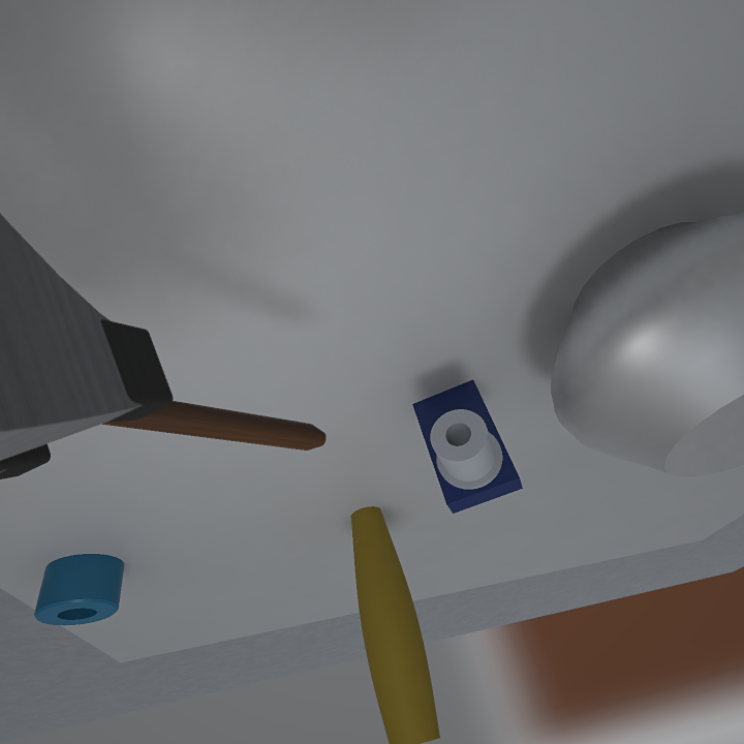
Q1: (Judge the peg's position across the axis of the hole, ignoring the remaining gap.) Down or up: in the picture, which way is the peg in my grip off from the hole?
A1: down
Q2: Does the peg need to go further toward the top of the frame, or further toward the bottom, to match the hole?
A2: Further toward the top
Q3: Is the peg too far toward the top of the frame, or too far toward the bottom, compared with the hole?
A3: Too far toward the bottom
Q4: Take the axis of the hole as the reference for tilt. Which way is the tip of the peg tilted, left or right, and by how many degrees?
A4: Right, 33 degrees
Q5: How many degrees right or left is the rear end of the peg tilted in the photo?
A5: 33° left.
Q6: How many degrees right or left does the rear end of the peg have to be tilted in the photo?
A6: 33° right.
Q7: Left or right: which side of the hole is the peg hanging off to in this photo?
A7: left
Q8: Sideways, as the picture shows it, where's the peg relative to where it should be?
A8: Too far left
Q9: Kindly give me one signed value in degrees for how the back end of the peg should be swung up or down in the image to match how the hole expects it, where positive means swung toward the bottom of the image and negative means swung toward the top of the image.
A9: -9°
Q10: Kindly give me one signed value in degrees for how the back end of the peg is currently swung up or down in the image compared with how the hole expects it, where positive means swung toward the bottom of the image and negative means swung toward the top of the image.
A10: +9°
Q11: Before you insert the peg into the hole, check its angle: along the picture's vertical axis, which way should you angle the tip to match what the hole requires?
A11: Down
